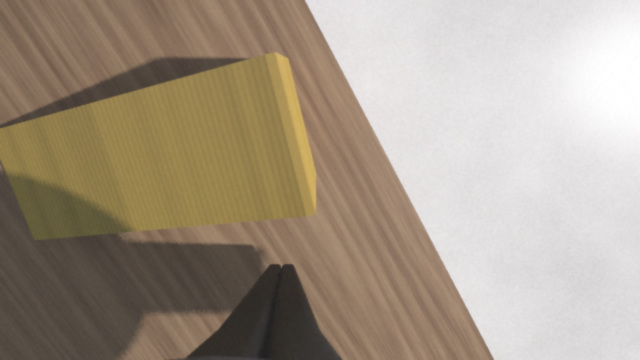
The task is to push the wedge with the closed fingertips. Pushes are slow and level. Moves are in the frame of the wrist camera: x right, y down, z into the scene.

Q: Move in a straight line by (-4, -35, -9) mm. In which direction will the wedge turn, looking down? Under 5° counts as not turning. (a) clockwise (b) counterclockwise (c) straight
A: b

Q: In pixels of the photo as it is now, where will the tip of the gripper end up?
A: (265, 149)

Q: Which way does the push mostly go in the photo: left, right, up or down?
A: up

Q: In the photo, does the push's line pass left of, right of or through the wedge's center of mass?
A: Right of it
